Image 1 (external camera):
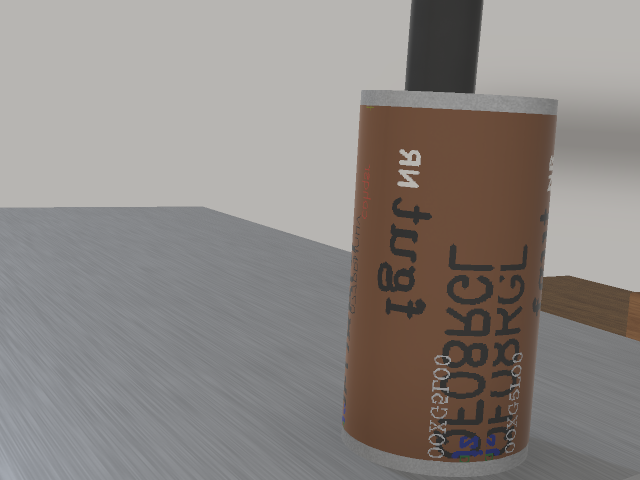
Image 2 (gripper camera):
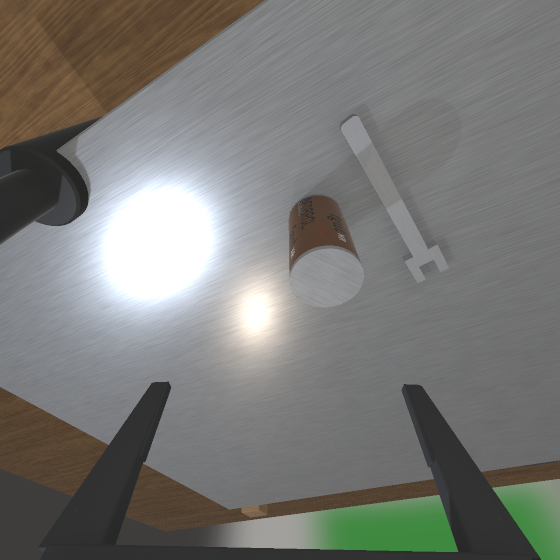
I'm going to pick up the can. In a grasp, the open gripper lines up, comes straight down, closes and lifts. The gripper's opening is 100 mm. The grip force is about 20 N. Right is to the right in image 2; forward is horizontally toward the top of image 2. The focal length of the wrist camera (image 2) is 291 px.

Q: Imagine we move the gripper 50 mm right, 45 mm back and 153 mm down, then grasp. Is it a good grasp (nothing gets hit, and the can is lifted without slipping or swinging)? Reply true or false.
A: true

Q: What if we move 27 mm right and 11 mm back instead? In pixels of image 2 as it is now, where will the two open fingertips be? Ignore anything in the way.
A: (235, 399) and (456, 402)

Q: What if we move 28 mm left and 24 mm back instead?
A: (124, 412) and (330, 414)
